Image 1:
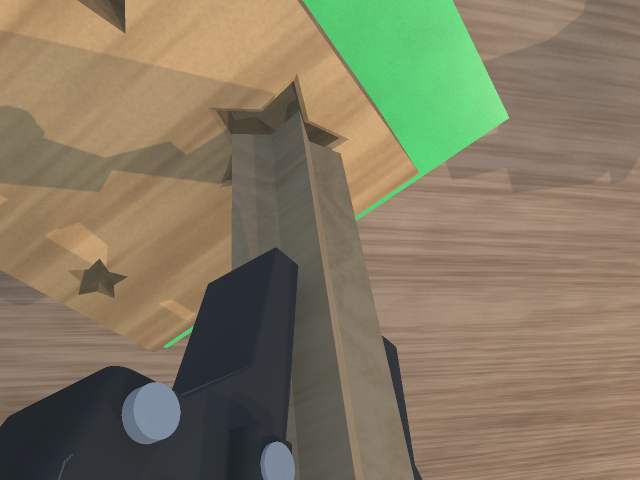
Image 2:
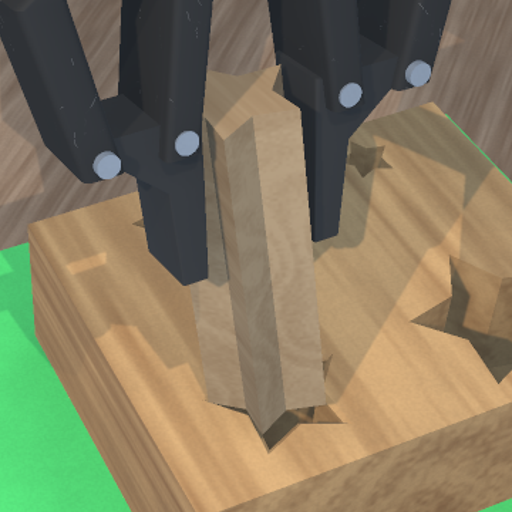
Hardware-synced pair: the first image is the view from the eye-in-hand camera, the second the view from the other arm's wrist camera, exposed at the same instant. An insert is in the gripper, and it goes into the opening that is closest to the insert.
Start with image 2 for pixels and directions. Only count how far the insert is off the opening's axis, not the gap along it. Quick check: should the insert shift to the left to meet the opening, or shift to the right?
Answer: It should shift to the right.

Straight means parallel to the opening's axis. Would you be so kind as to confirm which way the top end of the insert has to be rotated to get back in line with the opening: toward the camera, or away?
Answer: Toward

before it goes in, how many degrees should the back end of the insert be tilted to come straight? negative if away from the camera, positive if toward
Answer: +4°

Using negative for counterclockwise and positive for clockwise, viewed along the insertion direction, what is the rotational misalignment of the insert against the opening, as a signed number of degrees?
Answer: -2°

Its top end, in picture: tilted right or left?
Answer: left

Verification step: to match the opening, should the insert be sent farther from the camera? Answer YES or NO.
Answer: YES

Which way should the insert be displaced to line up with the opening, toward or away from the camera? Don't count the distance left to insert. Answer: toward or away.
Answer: away
